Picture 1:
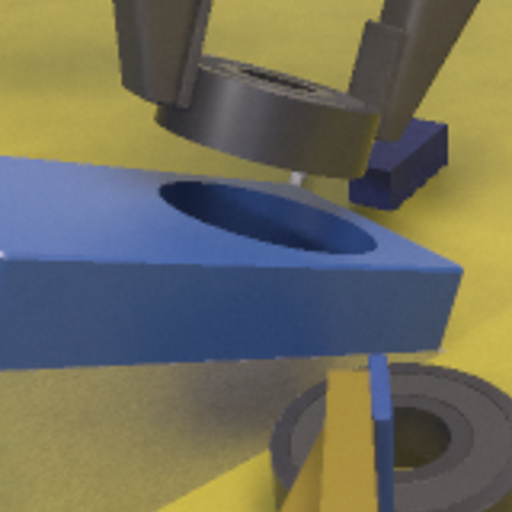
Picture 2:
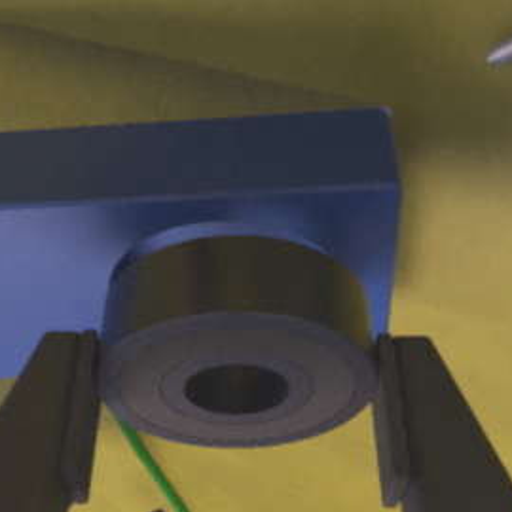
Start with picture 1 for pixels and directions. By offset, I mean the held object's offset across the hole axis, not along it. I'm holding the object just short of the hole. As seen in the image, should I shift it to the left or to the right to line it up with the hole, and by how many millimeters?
To the right, 5.1 mm
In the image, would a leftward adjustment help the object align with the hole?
No
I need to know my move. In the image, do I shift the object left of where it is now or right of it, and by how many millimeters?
Right of it, 5.1 mm
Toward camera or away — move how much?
10.2 mm toward the camera.
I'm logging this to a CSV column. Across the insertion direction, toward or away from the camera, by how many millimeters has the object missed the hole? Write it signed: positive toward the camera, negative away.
-10.2
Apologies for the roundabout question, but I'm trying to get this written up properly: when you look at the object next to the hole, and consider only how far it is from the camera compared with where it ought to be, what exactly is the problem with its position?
It's too far from the camera
